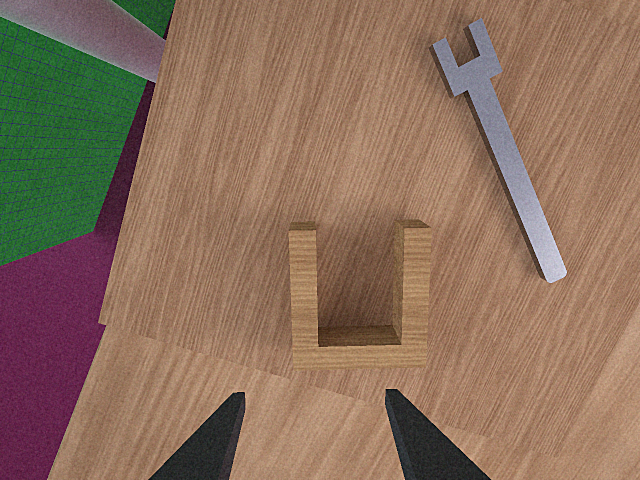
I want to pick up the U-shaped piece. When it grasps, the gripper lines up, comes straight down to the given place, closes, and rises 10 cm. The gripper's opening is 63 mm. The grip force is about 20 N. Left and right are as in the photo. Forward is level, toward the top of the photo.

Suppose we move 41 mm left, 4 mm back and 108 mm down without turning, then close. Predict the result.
A finger hits the U-shaped piece on the way in.
